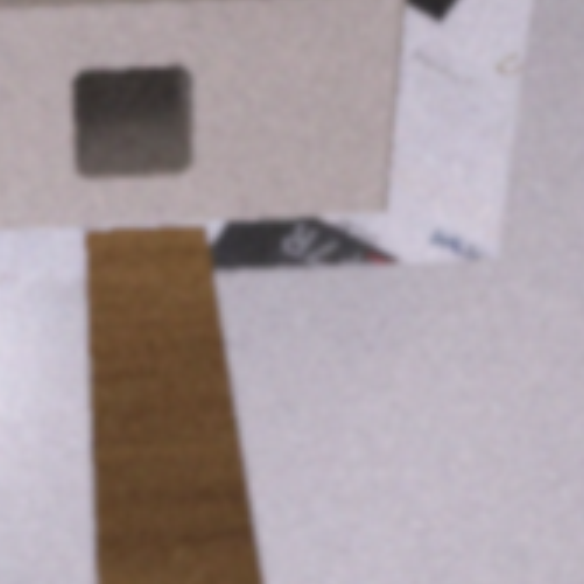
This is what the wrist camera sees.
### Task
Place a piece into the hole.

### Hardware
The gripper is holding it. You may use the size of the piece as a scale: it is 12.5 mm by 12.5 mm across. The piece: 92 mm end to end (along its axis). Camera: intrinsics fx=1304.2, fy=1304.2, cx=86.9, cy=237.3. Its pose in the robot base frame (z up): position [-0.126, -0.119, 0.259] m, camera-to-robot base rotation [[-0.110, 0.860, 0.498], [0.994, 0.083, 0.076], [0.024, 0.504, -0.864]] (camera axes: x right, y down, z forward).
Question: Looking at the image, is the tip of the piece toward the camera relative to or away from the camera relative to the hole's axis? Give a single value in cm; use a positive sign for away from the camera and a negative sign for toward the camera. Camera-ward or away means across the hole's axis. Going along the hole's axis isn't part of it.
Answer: 0.45

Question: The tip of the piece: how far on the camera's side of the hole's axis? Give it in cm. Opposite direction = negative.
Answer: -0.45

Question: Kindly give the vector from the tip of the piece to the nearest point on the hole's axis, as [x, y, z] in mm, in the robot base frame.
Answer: [-4.5, -0.4, 0.0]

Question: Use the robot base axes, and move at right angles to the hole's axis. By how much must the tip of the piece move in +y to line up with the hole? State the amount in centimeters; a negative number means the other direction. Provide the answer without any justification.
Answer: -0.04

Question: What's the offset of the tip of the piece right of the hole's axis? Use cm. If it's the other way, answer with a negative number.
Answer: -0.07

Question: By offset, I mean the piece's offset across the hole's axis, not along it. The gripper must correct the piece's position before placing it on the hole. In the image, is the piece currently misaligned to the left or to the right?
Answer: To the left

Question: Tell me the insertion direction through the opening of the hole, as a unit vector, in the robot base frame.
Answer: [0.00, 0.00, -1.00]

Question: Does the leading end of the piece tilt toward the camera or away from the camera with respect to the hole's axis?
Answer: toward

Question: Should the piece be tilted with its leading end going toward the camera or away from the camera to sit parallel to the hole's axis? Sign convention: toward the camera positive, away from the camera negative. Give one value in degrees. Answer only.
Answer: -6

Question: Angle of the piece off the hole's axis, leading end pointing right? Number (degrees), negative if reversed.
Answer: 1

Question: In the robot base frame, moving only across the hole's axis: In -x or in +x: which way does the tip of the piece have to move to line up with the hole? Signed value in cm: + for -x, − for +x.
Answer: 0.45

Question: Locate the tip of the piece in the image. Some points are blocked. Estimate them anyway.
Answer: (146, 275)

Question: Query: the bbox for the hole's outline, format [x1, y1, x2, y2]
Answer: [71, 65, 192, 178]

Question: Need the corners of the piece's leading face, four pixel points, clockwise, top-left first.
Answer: (84, 229), (207, 224), (205, 319), (88, 323)

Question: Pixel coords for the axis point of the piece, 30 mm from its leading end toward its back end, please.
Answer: (166, 490)

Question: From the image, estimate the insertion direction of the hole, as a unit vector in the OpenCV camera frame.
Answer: [-0.02, -0.50, 0.86]

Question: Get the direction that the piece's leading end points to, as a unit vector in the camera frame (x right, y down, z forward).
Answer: [-0.02, -0.59, 0.81]

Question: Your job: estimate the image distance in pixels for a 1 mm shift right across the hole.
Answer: 8.3

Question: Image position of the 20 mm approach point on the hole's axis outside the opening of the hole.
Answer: (143, 202)

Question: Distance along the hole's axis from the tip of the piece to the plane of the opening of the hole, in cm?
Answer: 2.74 cm

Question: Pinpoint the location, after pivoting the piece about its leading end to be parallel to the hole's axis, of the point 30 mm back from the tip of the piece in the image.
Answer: (168, 463)

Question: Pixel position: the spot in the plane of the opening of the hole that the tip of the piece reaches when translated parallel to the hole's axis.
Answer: (132, 156)
